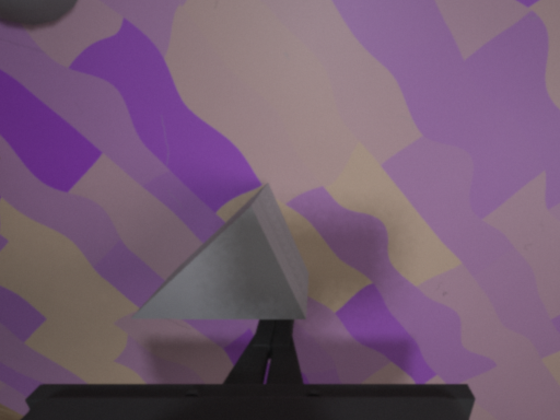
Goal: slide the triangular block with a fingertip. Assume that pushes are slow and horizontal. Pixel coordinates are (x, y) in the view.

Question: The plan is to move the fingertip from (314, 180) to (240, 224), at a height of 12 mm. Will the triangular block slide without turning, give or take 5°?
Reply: No
